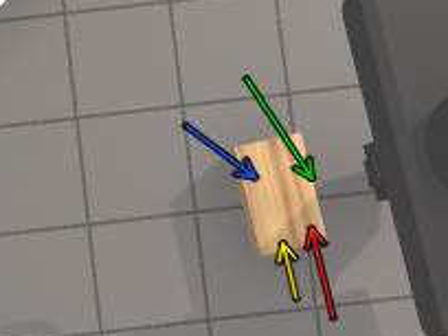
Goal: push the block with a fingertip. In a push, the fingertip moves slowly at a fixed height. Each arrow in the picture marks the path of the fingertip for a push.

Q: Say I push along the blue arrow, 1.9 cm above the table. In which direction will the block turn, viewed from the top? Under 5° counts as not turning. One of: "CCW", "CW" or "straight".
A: CW
